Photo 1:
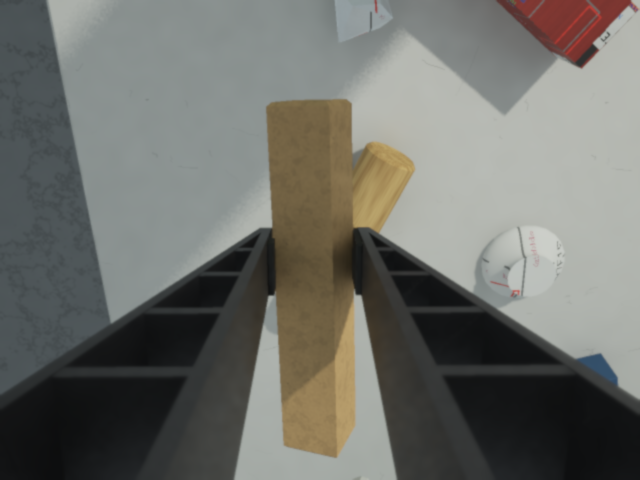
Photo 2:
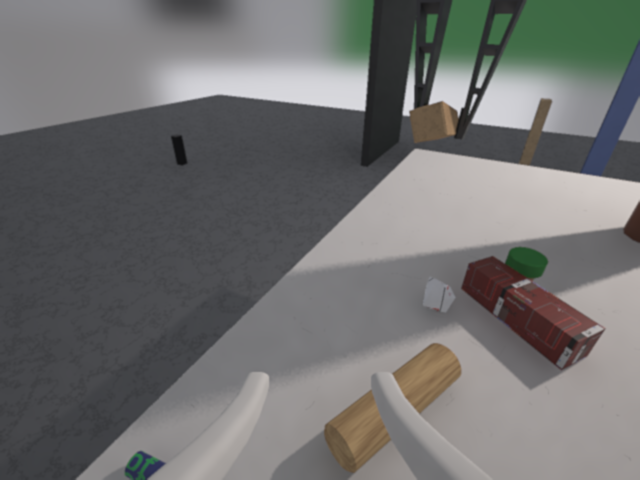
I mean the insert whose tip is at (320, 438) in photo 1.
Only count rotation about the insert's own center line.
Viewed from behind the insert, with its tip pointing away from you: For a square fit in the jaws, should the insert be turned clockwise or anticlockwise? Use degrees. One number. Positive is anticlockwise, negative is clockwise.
22
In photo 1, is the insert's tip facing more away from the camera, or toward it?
away
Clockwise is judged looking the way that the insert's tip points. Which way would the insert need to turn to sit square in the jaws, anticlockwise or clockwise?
anticlockwise
